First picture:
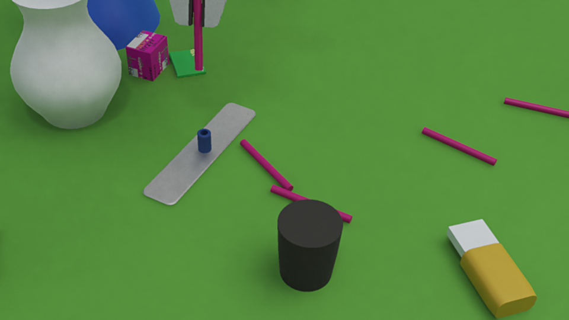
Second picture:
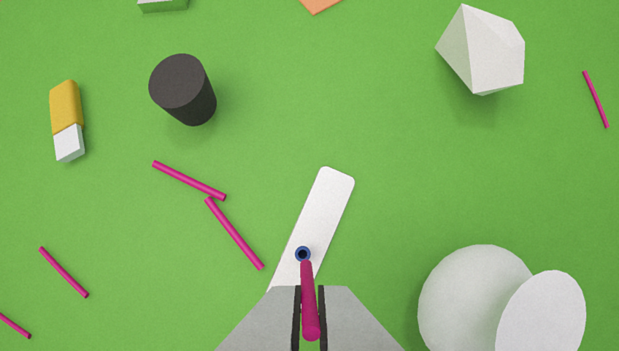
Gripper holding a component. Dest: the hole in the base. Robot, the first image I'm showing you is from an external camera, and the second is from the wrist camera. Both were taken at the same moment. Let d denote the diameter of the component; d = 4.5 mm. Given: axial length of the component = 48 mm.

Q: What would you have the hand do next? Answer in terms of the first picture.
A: Tilt the component's tail end 16° nearer to the camera, pivoting on its tip. Shift the component 1.1 mm to the right and 2.3 mm nearer to the camera. Then guide it straight in.
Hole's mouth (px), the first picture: [204, 132]
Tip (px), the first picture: [198, 69]
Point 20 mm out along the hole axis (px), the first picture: [202, 104]
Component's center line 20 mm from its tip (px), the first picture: [198, 32]
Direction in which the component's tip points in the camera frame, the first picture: [-0.04, 0.90, 0.44]
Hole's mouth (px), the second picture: [302, 254]
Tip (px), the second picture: [305, 265]
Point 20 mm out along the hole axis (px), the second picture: [302, 256]
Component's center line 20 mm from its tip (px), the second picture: [307, 287]
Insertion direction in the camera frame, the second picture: [-0.01, 0.18, 0.98]
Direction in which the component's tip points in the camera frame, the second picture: [-0.04, -0.10, 0.99]
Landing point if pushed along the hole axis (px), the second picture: [305, 258]
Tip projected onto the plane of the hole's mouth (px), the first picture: [202, 130]

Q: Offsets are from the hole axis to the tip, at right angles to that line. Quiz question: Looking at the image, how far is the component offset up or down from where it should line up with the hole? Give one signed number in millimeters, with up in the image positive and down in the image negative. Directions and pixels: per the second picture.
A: -2.1 mm

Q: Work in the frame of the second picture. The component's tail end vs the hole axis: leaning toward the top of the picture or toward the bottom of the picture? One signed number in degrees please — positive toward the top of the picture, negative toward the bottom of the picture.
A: -16

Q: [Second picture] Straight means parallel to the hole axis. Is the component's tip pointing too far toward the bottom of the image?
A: No
